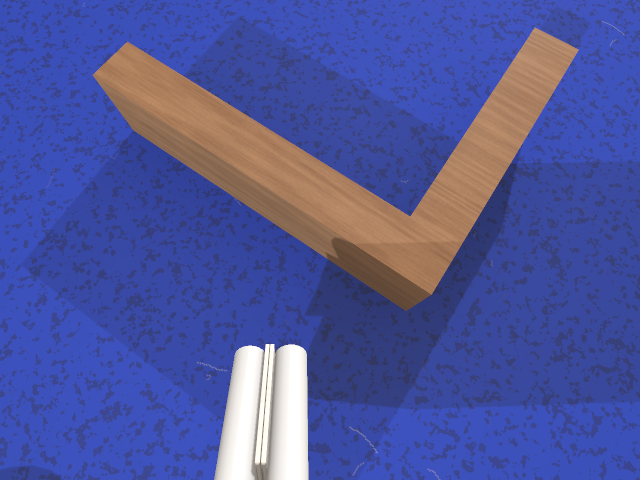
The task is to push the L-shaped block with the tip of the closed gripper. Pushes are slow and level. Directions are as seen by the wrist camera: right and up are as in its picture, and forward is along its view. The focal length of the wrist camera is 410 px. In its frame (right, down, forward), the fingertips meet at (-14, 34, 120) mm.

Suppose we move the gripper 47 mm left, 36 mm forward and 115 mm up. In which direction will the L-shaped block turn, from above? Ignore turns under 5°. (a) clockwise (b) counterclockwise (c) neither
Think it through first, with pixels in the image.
The push goes from (271, 357) to (159, 28).
In the image, it goes mostly up.
The center of mass is at (356, 168). Projected to the push's height, it's at (360, 152).
The push's line passes left of the center of mass.
Pushing up, left of the center of mass, turns it clockwise.
Answer: a
